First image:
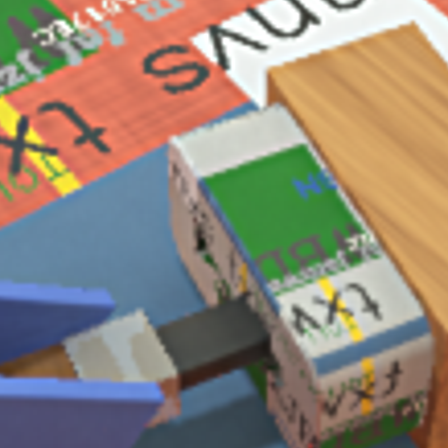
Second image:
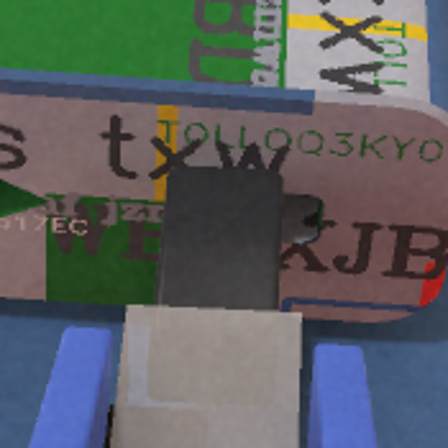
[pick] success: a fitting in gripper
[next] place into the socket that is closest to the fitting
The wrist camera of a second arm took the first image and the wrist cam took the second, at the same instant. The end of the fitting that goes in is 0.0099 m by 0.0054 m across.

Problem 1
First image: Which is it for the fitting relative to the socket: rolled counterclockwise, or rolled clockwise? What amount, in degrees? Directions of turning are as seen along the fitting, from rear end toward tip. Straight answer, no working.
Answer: 2° counterclockwise
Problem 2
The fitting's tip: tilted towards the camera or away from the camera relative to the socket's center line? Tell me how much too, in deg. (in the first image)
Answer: 0°
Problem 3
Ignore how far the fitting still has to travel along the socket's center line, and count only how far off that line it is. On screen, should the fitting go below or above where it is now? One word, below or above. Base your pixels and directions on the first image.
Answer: below
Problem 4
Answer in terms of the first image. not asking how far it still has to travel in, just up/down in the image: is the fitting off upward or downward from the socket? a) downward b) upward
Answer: b
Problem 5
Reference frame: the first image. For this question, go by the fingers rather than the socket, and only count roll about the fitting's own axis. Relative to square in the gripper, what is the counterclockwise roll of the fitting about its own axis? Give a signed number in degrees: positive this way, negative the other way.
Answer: 2
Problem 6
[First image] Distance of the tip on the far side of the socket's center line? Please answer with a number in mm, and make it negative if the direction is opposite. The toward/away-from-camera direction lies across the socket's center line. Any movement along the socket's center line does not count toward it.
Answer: -1.3
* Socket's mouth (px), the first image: (266, 354)
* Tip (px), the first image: (257, 325)
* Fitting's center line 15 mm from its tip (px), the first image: (167, 359)
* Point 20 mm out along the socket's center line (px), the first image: (147, 400)
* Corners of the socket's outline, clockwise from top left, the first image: (251, 315), (282, 367), (281, 392), (251, 340)
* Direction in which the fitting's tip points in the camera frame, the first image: [0.89, -0.32, 0.33]
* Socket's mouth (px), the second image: (259, 216)
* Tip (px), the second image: (225, 187)
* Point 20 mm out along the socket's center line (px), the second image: (248, 422)
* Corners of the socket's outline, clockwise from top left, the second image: (198, 187), (325, 196), (319, 245), (195, 236)
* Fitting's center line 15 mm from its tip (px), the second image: (214, 337)
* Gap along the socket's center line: 0.2 mm
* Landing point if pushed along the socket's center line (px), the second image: (225, 186)
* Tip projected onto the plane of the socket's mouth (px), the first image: (258, 325)
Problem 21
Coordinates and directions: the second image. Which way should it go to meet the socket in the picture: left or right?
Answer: Right
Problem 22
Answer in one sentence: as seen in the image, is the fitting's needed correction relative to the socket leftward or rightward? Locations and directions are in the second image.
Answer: Its needed correction is rightward.
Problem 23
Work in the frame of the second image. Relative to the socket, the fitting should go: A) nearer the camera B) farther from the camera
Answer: B
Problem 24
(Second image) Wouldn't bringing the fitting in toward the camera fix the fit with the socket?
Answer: No
